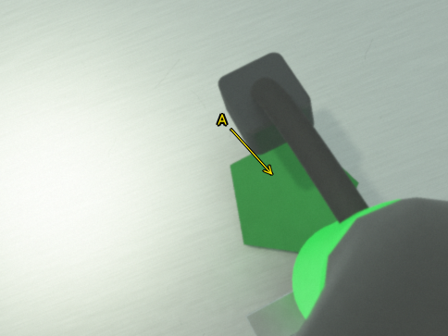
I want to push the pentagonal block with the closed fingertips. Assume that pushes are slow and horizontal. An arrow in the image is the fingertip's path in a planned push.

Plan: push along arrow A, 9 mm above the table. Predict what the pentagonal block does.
It slides along with almost no turn.
